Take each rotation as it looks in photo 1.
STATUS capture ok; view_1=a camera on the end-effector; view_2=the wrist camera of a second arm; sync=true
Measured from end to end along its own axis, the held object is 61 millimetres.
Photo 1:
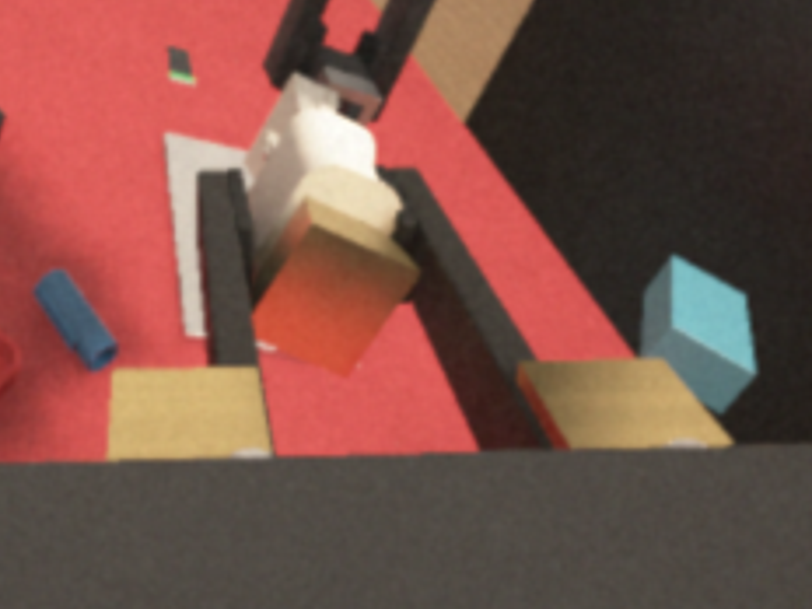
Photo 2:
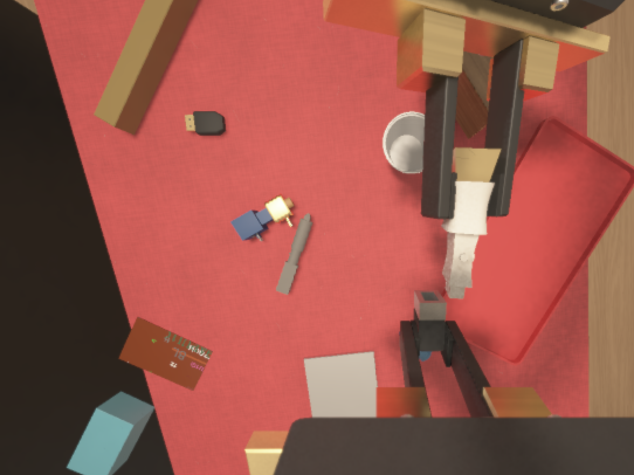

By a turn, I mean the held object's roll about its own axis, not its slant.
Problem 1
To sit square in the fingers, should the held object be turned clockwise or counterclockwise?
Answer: counterclockwise

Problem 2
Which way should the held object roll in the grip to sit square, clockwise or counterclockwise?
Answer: counterclockwise

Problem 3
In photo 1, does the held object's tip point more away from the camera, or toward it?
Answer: away
